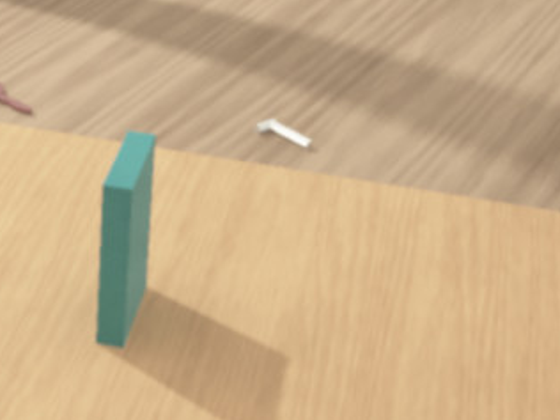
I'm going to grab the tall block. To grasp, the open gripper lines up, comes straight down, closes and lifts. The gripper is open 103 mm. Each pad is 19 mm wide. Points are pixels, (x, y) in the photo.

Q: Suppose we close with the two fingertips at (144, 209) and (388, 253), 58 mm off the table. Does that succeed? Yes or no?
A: No
